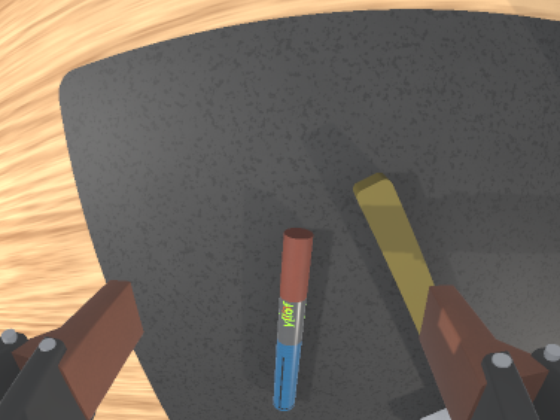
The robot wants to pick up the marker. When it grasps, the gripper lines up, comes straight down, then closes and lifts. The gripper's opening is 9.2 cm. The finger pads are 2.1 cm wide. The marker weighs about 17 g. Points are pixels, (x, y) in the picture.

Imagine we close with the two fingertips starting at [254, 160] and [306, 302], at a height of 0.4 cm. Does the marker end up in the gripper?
No
